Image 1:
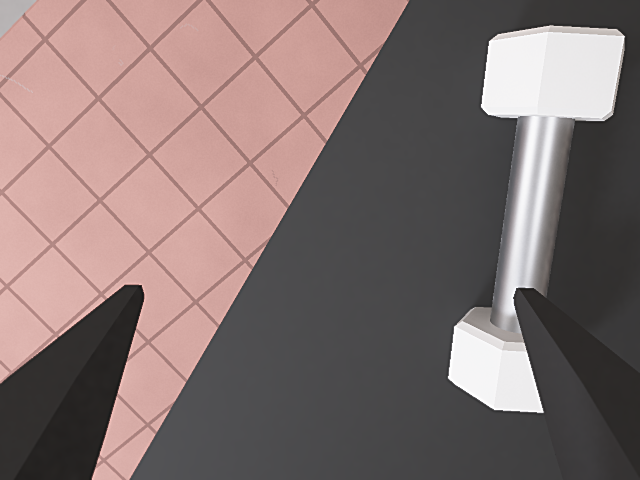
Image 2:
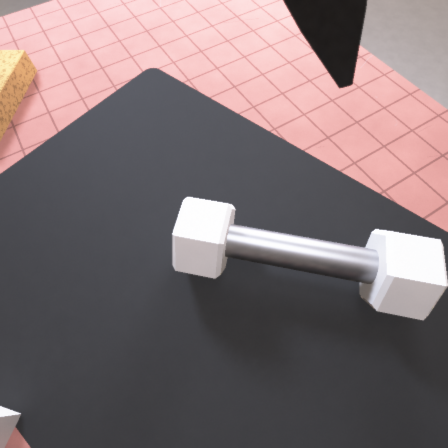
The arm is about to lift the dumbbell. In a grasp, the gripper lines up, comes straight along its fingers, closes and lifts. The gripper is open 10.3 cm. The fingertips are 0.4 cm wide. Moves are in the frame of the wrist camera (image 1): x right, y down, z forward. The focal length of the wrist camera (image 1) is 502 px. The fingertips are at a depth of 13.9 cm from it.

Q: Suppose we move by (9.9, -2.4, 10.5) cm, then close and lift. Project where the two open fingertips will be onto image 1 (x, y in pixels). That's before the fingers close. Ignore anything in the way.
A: (421, 218) and (635, 219)

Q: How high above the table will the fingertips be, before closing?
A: 2.0 cm

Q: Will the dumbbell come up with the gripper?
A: Yes.
